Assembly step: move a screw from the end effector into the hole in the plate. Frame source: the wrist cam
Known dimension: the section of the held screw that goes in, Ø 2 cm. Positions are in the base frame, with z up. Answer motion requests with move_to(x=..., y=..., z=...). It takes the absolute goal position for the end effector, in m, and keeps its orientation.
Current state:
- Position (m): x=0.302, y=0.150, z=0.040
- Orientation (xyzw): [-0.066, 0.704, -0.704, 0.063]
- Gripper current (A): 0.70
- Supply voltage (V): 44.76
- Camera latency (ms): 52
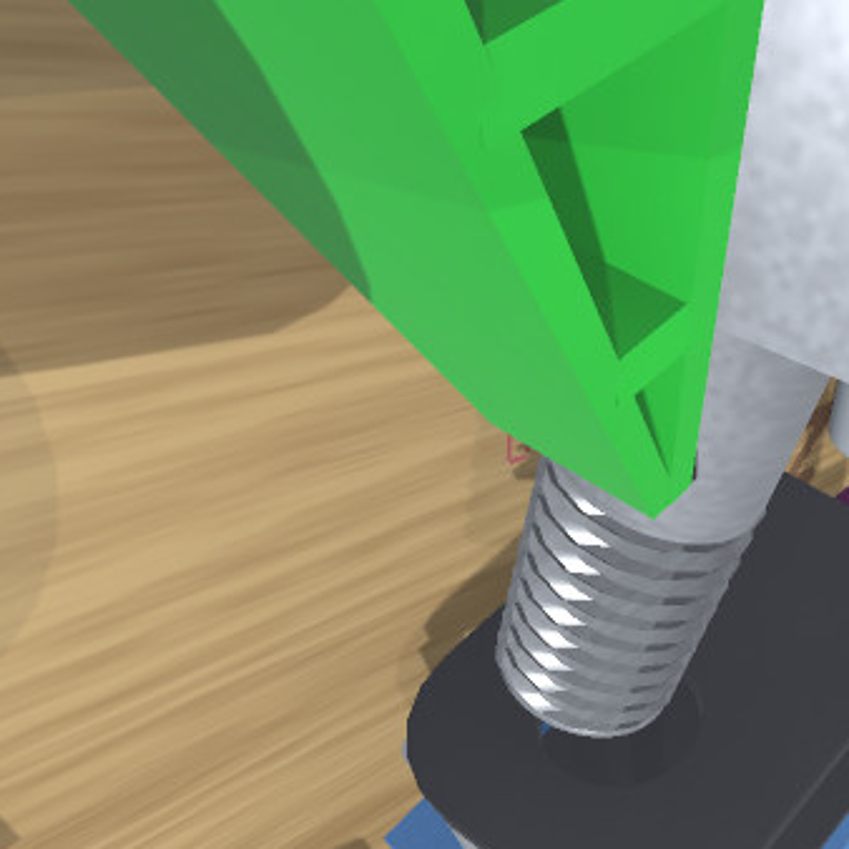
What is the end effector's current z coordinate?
0.040 m
